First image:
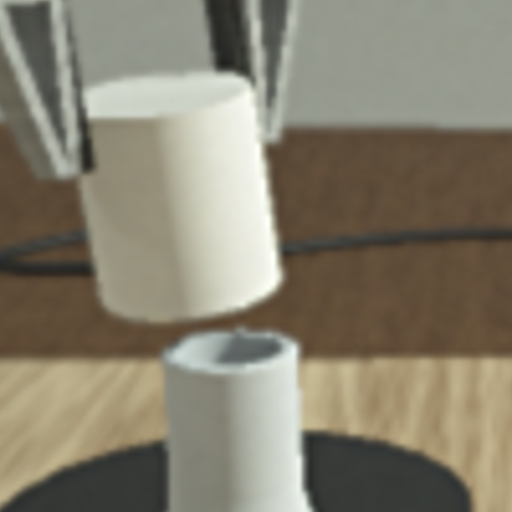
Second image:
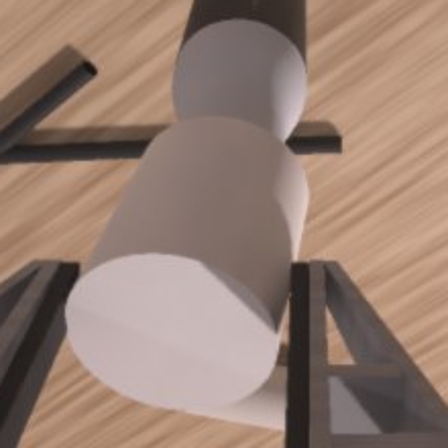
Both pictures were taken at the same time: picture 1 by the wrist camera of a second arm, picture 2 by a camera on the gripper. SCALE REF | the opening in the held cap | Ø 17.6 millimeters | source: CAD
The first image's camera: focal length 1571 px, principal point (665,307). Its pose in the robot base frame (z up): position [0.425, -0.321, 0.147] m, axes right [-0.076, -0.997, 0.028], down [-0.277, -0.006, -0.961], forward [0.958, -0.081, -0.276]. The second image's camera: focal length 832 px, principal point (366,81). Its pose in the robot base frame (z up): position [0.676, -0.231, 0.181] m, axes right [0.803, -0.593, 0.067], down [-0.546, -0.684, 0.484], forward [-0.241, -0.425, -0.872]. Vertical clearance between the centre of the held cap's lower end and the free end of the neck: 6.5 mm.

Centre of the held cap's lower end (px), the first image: (192,289)
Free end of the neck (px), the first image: (229,349)
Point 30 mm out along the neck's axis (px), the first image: (218,118)
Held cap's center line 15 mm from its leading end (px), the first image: (173,179)
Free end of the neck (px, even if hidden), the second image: (224,205)
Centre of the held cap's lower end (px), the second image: (224,187)
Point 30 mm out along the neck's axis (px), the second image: (201,370)
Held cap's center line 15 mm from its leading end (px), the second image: (196,264)
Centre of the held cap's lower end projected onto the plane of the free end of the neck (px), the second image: (228,159)
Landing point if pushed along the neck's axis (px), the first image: (194,336)

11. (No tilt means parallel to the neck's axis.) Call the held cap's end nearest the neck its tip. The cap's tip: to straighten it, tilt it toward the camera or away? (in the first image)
Toward, by 5°.

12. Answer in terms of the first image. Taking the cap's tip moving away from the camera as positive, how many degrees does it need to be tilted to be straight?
-5°

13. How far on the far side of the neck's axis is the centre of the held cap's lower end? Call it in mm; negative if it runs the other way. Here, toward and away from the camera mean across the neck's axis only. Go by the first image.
6.6

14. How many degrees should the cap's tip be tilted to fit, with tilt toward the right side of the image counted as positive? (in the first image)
-6°

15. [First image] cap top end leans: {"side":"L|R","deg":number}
{"side":"L","deg":6}
